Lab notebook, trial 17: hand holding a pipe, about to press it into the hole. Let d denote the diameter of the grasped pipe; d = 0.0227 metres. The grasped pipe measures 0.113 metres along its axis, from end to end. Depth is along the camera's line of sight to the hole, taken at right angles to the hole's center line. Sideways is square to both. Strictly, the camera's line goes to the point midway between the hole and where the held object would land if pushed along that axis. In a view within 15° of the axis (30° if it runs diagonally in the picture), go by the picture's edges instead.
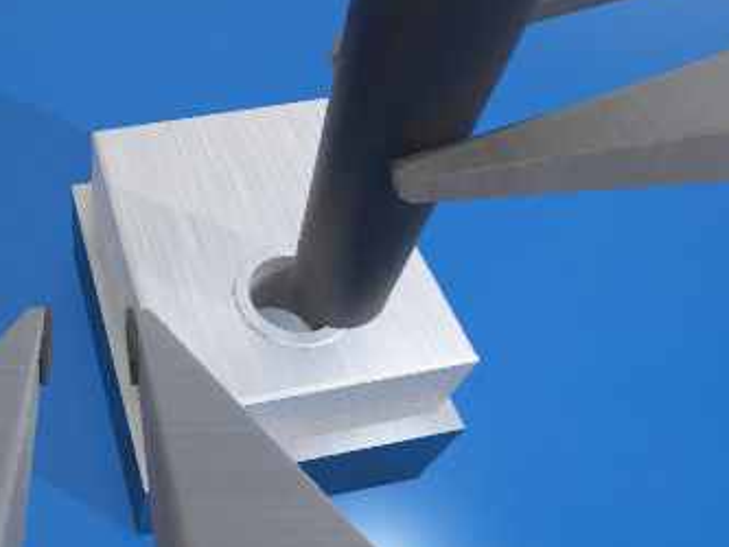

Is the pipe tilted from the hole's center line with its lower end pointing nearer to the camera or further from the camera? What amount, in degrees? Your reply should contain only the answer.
11° further

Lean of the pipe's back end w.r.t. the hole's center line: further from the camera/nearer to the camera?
nearer

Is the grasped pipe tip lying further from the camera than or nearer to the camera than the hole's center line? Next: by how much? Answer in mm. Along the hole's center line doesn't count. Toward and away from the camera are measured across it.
1 mm nearer

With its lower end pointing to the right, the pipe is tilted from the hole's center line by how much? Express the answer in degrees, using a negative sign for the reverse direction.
3

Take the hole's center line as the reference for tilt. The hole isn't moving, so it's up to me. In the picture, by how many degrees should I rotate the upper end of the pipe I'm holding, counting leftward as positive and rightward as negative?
-3°

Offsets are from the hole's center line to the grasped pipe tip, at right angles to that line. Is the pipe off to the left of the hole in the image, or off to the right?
It's off to the right.

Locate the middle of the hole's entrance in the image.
(294, 293)

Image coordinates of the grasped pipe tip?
(339, 284)

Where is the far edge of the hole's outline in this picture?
(309, 259)

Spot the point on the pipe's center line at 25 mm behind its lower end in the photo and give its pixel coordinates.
(355, 236)

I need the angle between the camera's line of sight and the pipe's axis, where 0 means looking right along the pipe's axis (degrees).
25

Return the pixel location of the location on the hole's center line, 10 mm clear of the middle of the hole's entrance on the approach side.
(302, 271)

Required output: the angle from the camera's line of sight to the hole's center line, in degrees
35

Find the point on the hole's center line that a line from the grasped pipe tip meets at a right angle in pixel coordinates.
(304, 267)

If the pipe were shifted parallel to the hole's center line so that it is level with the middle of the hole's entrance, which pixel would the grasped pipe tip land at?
(327, 309)
